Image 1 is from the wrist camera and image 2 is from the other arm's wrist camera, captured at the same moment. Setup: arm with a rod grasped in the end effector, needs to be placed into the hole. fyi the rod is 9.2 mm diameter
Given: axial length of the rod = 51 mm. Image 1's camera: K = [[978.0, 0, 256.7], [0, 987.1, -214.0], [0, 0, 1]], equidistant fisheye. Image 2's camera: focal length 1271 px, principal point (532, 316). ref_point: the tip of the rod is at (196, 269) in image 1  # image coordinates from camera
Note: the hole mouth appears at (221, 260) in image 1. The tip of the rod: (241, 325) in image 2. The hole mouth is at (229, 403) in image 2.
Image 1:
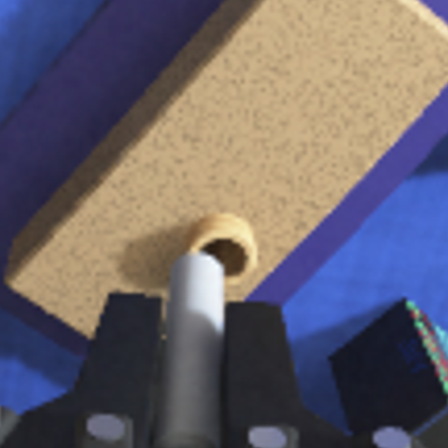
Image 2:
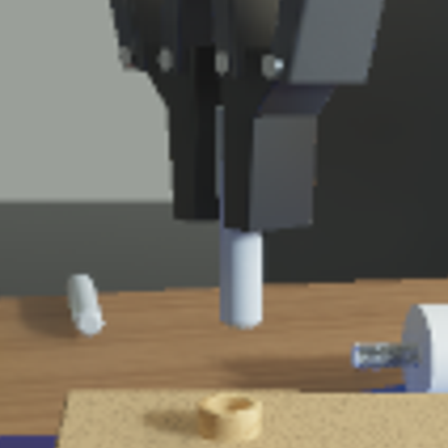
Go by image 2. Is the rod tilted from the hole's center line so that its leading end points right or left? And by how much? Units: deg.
right, 3°

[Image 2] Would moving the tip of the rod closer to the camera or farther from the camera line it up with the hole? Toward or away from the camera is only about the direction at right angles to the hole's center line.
closer

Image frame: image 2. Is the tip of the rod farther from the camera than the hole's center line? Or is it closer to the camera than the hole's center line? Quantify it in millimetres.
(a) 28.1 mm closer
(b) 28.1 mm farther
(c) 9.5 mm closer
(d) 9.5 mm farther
d
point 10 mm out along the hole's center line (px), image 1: (225, 288)
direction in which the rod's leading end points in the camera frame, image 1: [-0.02, -0.07, 1.00]
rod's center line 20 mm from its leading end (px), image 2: (240, 239)
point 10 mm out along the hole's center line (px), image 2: (230, 361)
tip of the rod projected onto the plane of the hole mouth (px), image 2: (238, 389)
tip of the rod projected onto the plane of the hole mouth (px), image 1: (192, 226)

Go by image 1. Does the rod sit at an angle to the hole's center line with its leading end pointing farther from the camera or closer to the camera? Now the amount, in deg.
farther, 1°
